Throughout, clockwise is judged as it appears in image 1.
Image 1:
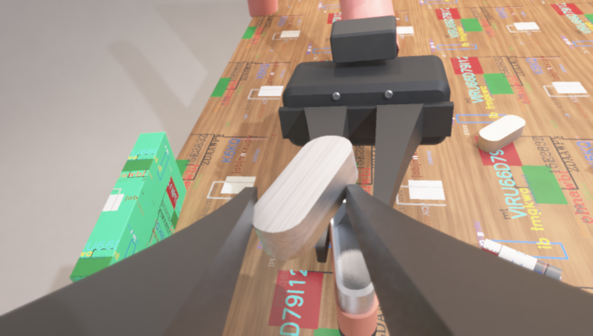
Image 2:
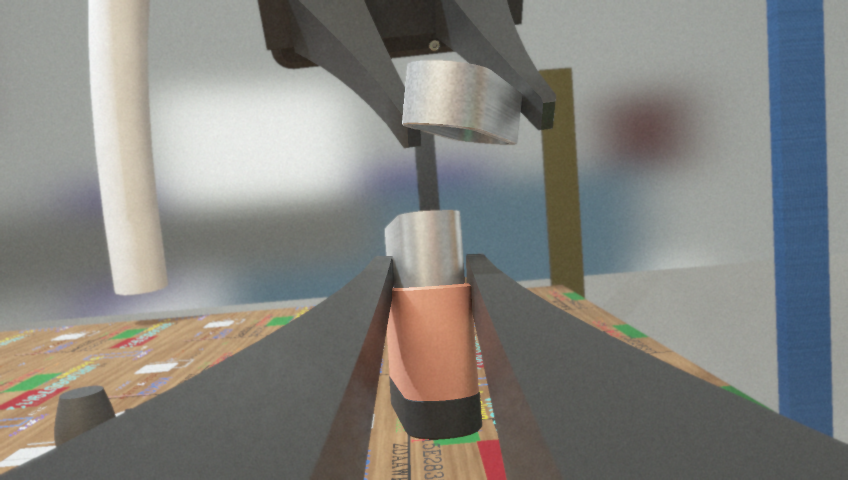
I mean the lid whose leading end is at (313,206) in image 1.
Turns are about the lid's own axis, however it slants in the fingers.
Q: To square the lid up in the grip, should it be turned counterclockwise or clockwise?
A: counterclockwise
